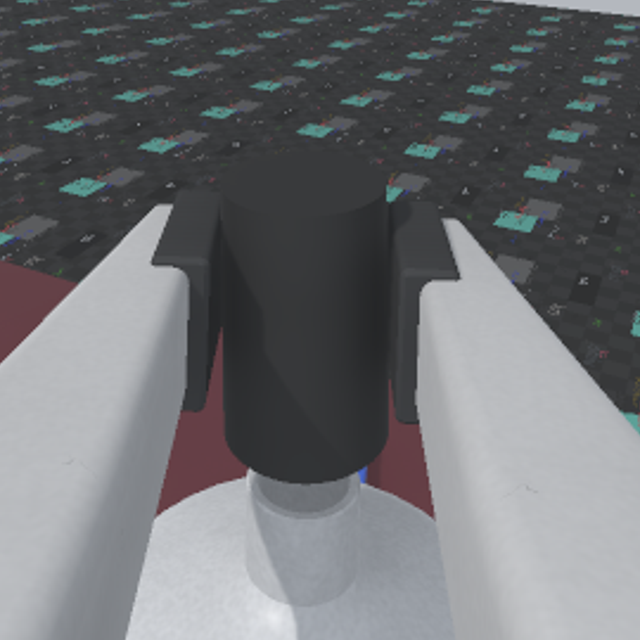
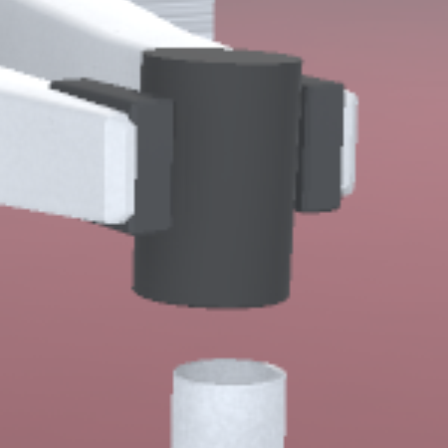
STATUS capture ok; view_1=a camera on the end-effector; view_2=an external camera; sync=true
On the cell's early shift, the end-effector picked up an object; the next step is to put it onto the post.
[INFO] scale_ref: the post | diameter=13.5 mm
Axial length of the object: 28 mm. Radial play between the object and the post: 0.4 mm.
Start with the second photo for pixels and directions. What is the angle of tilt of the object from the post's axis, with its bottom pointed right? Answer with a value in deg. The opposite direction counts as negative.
-2

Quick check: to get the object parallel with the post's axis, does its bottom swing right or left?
right

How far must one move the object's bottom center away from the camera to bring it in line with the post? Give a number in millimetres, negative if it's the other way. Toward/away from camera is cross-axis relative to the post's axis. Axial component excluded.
-3.0

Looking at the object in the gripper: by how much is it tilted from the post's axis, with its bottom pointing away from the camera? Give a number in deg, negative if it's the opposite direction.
-1

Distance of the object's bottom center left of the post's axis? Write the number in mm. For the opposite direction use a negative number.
2.4

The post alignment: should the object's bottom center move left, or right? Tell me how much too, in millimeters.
2.4 mm right

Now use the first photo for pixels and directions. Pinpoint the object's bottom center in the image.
[306, 426]

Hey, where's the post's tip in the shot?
[303, 477]

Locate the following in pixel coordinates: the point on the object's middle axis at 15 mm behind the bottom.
[304, 296]

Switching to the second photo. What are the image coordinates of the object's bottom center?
[210, 293]

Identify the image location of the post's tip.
[229, 371]

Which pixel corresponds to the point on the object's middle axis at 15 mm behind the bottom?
[216, 168]

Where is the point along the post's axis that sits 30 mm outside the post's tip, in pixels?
[234, 120]

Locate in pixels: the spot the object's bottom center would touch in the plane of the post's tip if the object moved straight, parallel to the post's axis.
[209, 365]

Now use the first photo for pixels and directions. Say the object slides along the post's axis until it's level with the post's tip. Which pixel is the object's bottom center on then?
[304, 501]

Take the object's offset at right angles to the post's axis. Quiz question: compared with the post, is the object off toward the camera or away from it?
Toward it

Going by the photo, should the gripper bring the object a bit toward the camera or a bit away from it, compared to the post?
A bit away from the camera, 3.8 mm.
